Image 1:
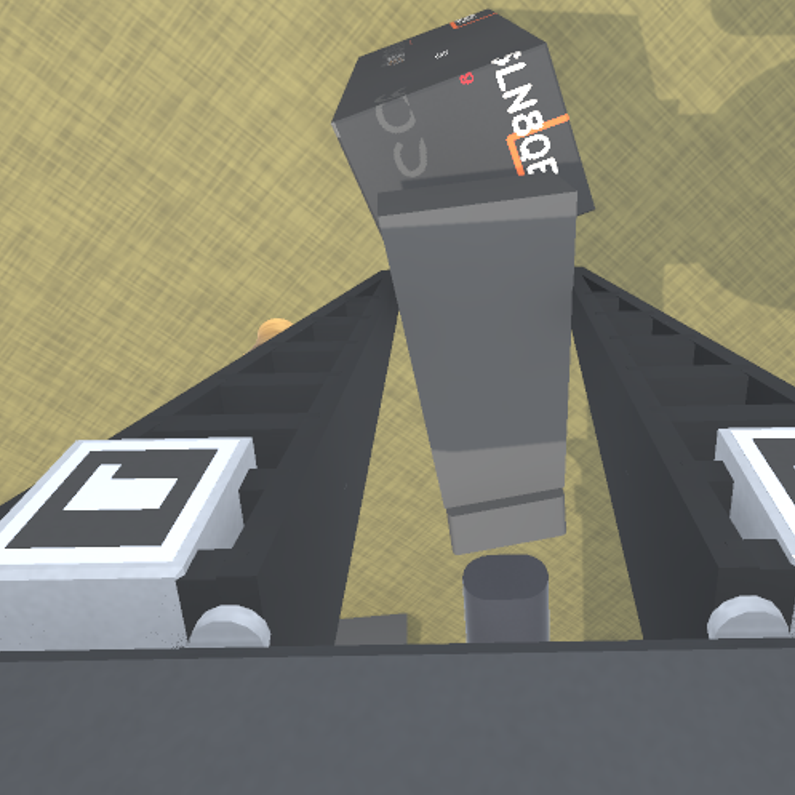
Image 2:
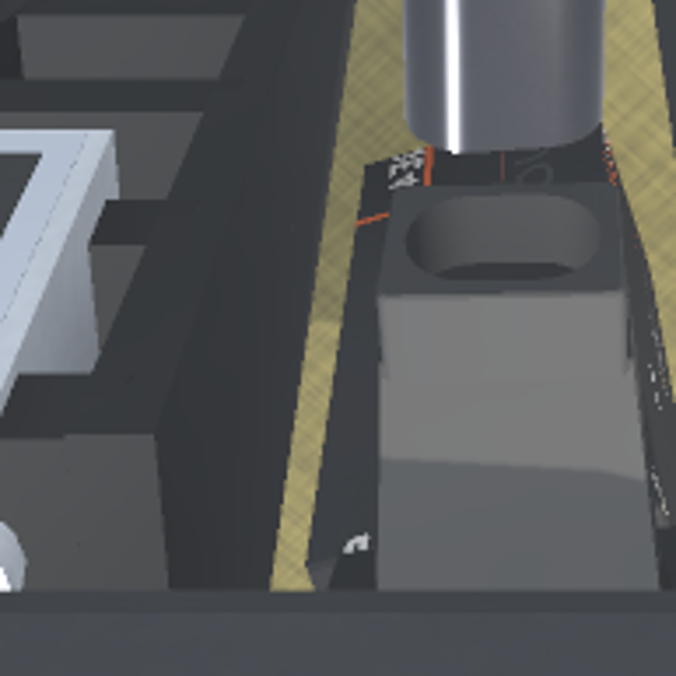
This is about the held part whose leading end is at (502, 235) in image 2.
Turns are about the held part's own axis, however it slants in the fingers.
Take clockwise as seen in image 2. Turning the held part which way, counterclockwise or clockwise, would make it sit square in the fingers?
Counterclockwise
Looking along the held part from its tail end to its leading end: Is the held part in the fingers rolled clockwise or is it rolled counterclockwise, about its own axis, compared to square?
Counterclockwise
